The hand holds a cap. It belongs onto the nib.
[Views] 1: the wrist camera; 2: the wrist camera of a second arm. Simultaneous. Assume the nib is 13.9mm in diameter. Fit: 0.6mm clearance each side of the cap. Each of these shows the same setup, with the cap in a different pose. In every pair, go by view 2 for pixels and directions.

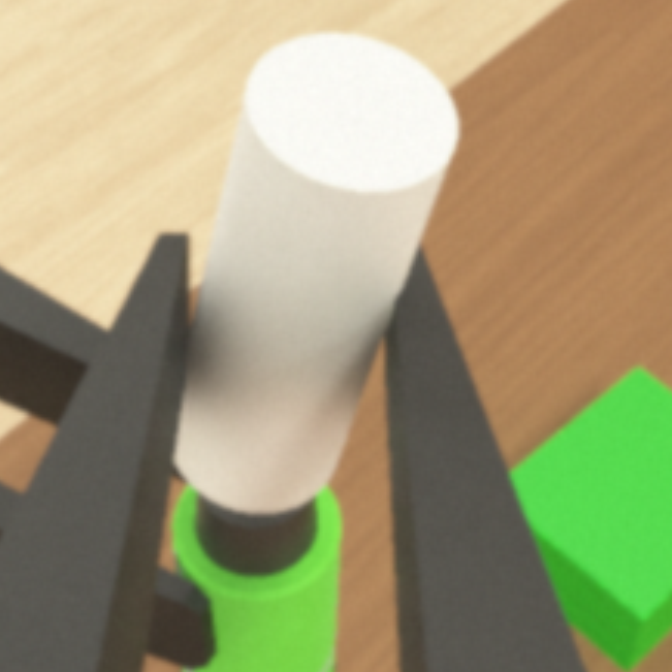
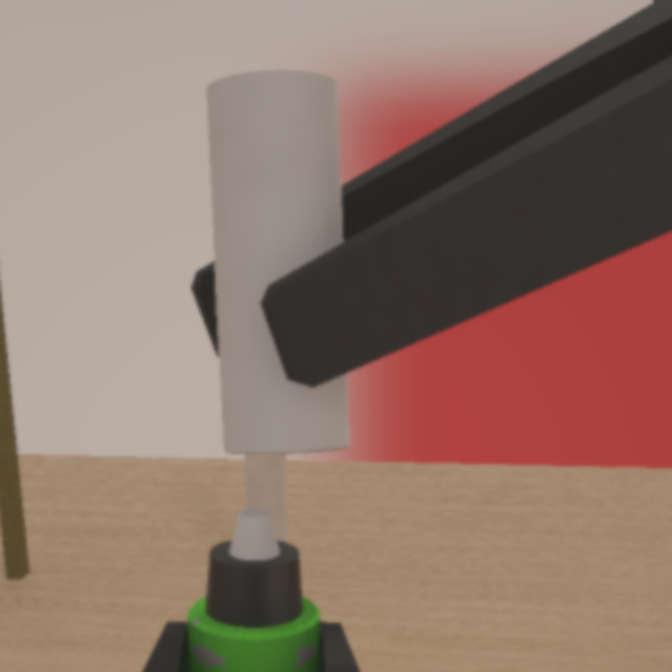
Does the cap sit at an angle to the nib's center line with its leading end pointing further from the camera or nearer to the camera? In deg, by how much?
9.9° nearer
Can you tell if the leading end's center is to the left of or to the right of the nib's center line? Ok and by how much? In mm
4.3 mm right

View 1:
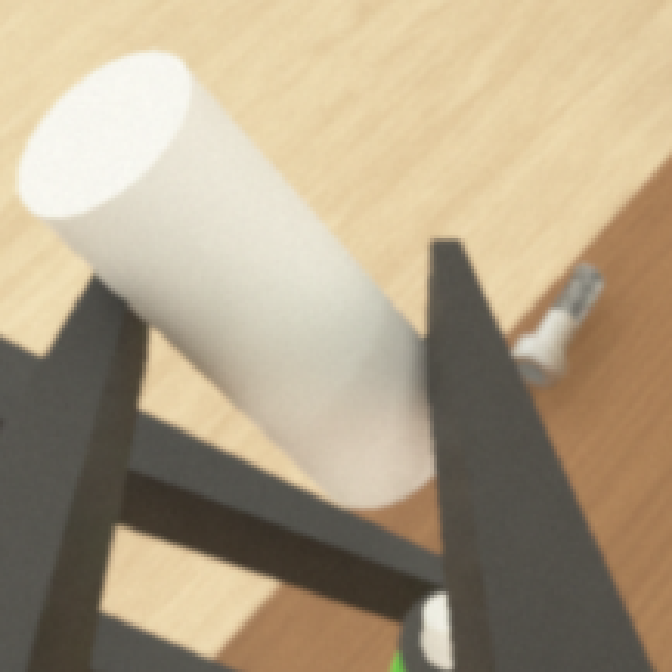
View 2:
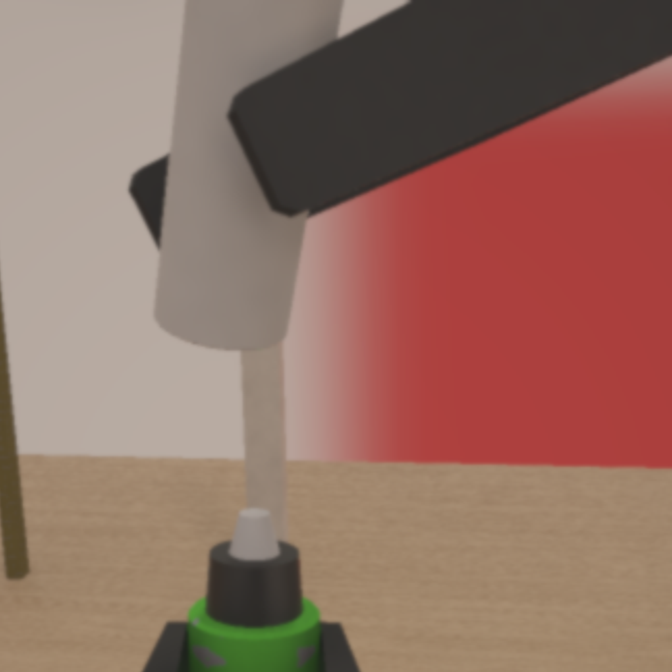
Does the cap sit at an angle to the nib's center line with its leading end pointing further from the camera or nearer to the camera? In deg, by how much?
14.3° further
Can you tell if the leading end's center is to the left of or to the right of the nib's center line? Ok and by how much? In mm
4.4 mm left

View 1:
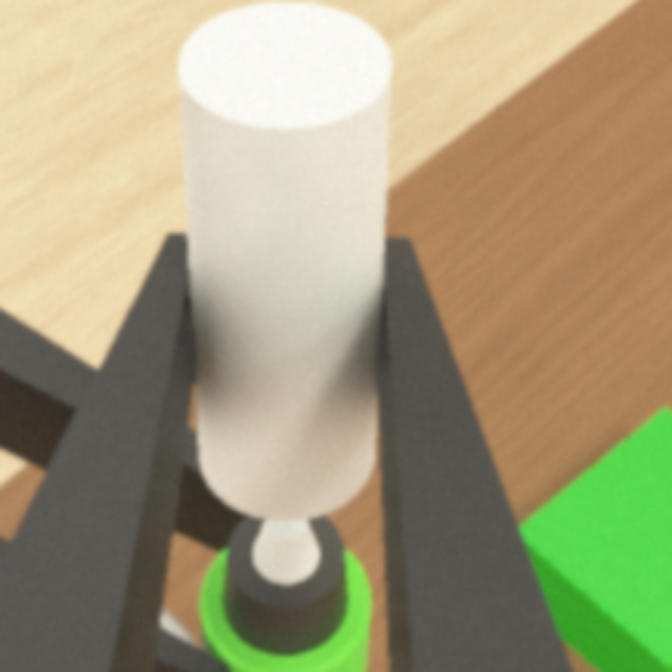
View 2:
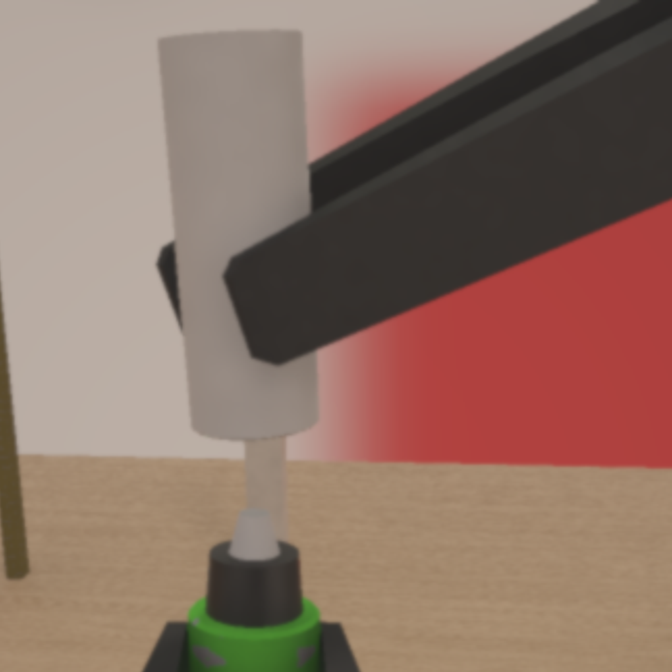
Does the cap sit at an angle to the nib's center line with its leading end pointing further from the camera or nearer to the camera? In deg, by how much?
2.9° further
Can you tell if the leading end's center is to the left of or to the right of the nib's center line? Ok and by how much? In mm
0.1 mm right
